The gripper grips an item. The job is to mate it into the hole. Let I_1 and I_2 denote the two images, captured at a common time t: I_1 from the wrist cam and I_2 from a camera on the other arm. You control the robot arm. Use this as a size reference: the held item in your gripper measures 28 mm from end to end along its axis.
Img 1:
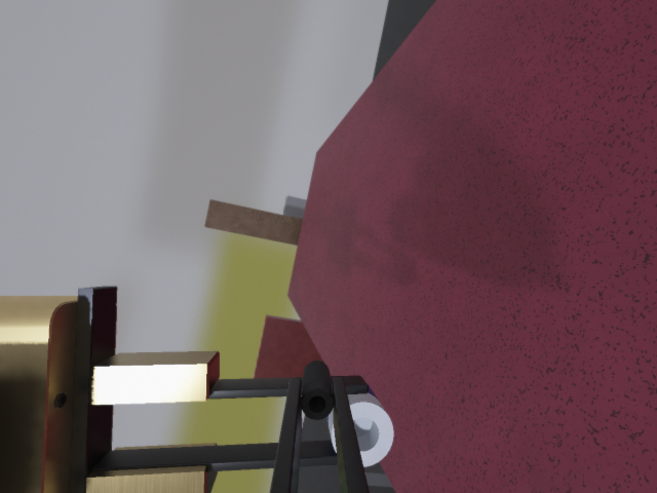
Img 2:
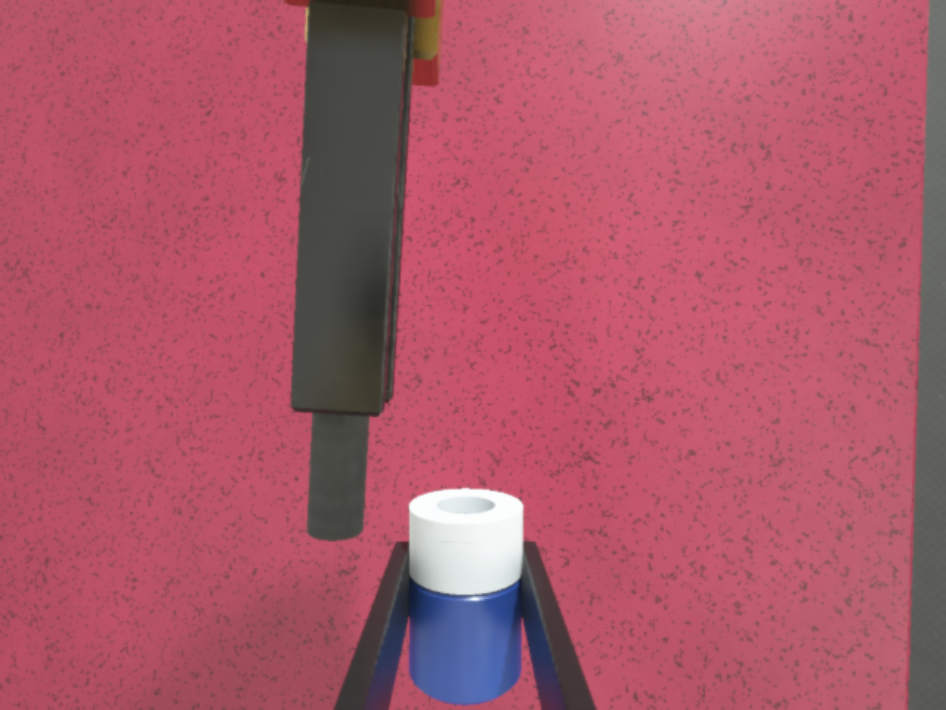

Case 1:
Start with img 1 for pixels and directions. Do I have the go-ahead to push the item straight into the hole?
No. Swing the item's rear end 4° right and 3° towards the camera, pivoting on its leading end. Move the item 9 mm right and 28 mm away from the camera. Then guide it straight in.
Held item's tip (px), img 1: [316, 373]
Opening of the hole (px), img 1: [362, 434]
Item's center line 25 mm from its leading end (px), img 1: [317, 400]
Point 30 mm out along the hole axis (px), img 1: [380, 477]
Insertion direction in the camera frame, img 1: [-0.09, 0.06, 0.99]
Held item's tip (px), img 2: [335, 529]
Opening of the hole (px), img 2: [466, 504]
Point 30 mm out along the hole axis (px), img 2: [466, 363]
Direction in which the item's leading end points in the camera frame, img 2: [-0.07, 0.99, 0.08]
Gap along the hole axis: 1 mm
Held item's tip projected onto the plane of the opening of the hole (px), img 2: [335, 535]
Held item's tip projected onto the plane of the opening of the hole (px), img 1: [316, 372]

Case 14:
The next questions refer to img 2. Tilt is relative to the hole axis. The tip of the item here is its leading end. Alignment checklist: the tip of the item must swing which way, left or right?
right
